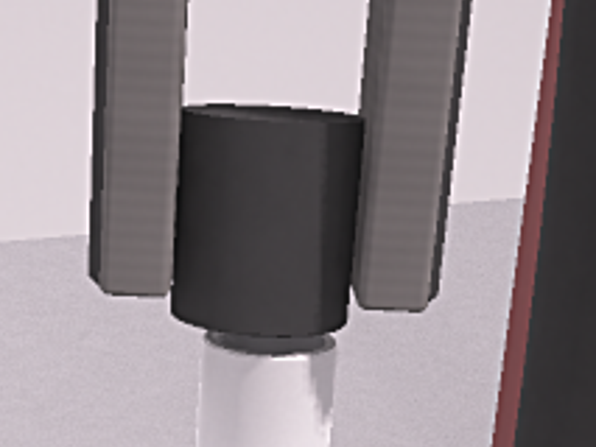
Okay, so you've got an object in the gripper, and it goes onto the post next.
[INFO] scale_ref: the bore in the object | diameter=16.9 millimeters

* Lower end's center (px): (258, 318)
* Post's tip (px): (270, 338)
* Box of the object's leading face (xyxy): [169, 299, 346, 337]
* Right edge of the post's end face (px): (338, 342)
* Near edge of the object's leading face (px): (256, 337)
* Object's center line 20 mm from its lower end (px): (271, 135)
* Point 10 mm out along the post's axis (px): (277, 250)
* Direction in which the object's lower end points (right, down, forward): [-0.05, 0.94, 0.32]
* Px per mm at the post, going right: 9.0
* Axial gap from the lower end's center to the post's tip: 2.0 mm
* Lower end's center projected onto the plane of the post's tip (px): (257, 335)
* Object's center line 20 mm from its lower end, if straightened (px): (271, 137)
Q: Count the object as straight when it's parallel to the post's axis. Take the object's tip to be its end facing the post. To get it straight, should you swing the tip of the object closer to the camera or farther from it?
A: farther
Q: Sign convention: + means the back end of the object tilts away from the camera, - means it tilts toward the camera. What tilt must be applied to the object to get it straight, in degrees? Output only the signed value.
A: -3
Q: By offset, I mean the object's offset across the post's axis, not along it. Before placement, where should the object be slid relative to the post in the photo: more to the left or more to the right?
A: It should be slid more to the right.
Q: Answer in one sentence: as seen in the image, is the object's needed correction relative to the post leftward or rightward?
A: Its needed correction is rightward.
